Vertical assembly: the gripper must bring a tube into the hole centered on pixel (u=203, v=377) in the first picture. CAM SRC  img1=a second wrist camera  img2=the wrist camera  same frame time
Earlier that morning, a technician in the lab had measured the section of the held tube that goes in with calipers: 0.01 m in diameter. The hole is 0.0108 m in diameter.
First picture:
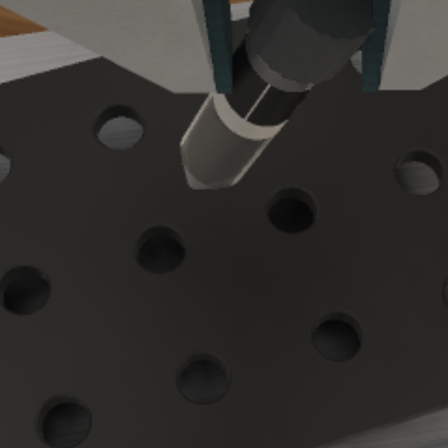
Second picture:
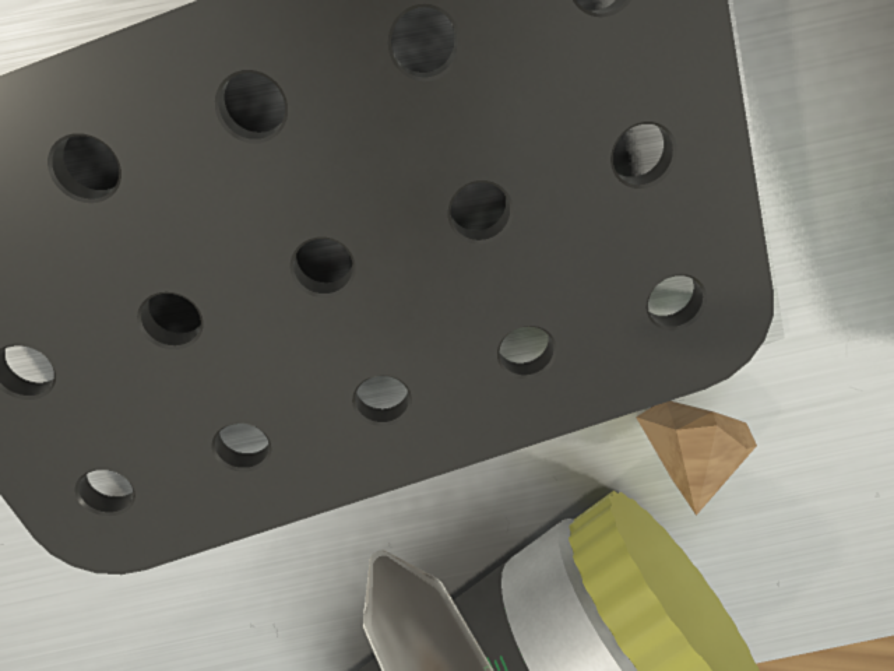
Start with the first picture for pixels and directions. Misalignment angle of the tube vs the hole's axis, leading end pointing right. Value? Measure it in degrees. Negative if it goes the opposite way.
-18.9
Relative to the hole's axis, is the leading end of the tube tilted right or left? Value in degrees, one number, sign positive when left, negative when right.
+18.9
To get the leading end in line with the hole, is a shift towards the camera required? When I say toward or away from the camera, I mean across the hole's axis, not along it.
yes
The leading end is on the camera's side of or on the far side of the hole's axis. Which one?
far side
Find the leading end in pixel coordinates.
[195, 181]
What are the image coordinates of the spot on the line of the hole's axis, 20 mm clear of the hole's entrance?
[200, 350]
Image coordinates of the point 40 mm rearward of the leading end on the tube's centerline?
[299, 33]
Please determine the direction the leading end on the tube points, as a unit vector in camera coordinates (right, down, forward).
[-0.38, 0.20, 0.90]
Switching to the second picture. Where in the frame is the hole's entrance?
[382, 400]
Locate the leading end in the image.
[379, 558]
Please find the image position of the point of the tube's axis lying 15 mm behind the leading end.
[425, 648]
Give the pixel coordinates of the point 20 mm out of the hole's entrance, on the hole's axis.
[382, 460]
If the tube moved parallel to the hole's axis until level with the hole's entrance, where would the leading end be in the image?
[379, 334]
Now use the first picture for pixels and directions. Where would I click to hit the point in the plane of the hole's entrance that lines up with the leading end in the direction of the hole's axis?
[204, 310]
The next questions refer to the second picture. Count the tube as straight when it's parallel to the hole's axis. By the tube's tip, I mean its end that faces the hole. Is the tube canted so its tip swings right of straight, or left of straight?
Left
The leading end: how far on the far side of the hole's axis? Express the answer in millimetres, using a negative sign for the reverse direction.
-14.7
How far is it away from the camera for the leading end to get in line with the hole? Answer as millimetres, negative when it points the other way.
+14.7
